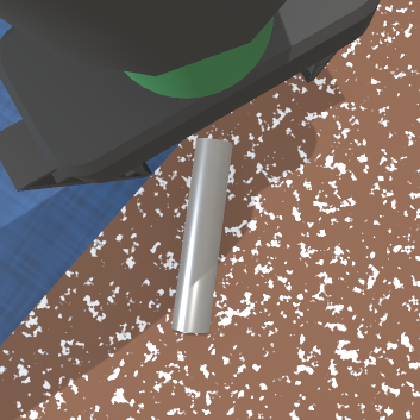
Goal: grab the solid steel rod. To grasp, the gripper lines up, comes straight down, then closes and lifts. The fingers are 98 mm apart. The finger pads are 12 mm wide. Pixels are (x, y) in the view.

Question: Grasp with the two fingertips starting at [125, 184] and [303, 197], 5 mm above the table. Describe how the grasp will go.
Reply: It's held firmly, and lifts cleanly.
